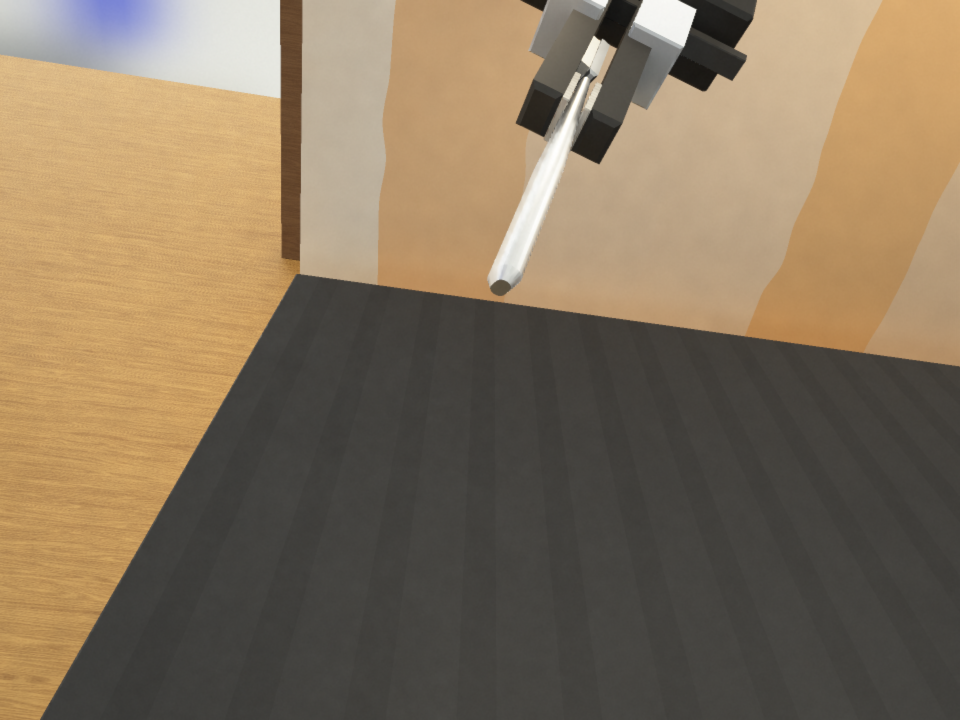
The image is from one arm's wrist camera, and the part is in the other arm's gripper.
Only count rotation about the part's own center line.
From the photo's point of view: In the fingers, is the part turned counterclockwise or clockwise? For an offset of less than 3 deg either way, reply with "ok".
clockwise
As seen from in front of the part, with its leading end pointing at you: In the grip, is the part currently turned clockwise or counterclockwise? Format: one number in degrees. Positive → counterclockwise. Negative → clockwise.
-16.4
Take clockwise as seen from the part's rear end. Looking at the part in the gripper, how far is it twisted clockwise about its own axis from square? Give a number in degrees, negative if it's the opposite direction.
-16.4
